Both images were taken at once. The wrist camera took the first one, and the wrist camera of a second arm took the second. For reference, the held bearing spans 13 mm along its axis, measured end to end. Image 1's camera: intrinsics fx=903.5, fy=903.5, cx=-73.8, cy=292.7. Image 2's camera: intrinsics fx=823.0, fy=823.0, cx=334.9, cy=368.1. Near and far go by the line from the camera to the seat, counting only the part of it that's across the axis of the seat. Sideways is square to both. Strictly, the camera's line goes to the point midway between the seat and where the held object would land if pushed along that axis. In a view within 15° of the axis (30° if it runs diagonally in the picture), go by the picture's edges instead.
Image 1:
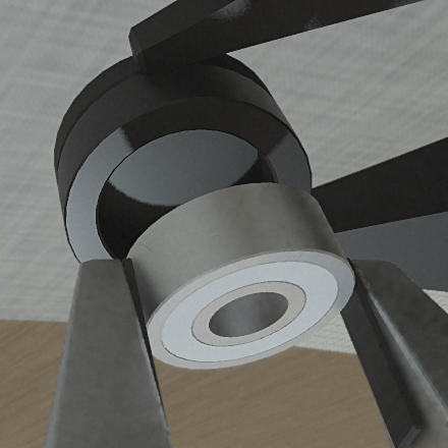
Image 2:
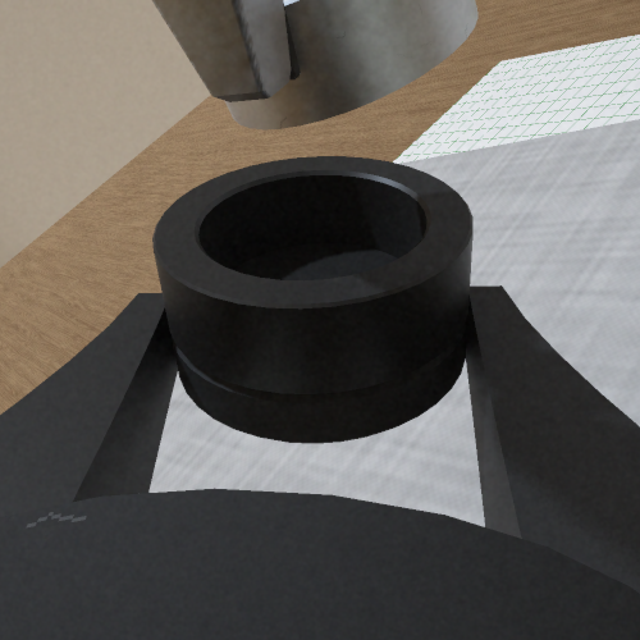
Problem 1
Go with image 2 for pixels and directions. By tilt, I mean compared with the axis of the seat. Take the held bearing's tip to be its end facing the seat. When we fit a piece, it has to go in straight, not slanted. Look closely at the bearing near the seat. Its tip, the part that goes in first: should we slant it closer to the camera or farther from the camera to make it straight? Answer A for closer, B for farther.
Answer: A

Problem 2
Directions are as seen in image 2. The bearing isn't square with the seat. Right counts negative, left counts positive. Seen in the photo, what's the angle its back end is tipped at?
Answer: 19°

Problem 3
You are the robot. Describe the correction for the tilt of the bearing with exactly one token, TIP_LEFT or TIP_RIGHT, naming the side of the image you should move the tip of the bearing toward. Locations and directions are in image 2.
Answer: TIP_LEFT

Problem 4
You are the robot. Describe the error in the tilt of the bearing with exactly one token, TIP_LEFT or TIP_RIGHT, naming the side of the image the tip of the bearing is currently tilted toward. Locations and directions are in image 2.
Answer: TIP_RIGHT

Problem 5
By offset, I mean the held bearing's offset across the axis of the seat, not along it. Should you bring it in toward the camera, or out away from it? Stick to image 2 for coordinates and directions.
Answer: Out away from it

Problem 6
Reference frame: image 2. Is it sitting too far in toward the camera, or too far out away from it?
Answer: Too far in toward the camera

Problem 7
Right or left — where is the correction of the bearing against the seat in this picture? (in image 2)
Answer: Left

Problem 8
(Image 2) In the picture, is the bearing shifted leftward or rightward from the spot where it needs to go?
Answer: It's shifted rightward.
